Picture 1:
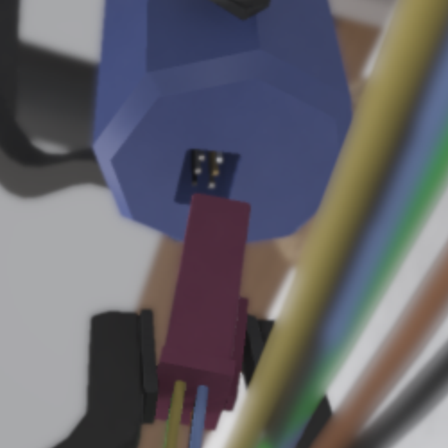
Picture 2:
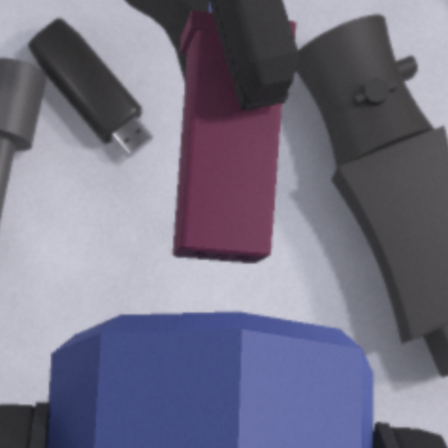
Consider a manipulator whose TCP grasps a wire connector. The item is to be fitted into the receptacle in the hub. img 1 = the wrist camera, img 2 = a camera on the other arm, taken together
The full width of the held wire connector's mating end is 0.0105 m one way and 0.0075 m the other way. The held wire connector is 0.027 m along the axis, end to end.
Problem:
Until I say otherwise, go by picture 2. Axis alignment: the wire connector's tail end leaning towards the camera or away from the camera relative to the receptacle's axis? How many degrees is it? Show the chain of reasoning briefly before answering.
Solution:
Tip at (220, 256)
20 mm back along its center line: (232, 86)
If it were straight, that would be at (226, 97)
The difference has a component of 12.1 px towards the camera
At about 4.03 px/mm, that's 12.1 / 4.03 = 3.0 mm
Its tail end leans asin(3.0 / 20) = 9° that way, so its tip points away from the camera
=> 9° towards
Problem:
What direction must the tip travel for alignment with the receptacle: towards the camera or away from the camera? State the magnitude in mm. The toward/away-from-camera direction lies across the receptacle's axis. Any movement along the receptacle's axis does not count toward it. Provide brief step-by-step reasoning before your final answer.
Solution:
Picture 2: tip at (220, 256), receptacle at (230, 339)
Picture 1: tip at (216, 224), receptacle at (207, 179)
Let g be the gap along the axis, d the offset away from picture 2's camera, and s the offset to the right in picture 2
s ≈ -1.6 mm
In picture 2 it looks 9.6 mm out along the axis: 0.98 g - 0.2 d = 9.6
In picture 1 it looks 0.9 mm across the axis (right is positive): 0.93 d - 0.38 s = 0.9
Solving: g = 9.9 mm, d = 0.3 mm
=> 0.3 mm towards
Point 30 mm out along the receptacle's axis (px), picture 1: (216, 359)
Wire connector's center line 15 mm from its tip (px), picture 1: (201, 314)
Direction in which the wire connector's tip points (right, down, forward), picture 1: [0.19, -0.75, 0.64]
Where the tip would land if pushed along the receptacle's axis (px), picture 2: (217, 339)
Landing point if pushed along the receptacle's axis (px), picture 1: (213, 172)
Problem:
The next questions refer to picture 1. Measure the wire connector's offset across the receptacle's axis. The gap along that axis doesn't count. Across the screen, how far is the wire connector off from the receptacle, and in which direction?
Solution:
0.9 mm to the right
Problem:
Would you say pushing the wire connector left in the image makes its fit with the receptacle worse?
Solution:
No
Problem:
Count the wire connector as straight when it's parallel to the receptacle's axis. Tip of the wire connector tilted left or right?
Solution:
Right
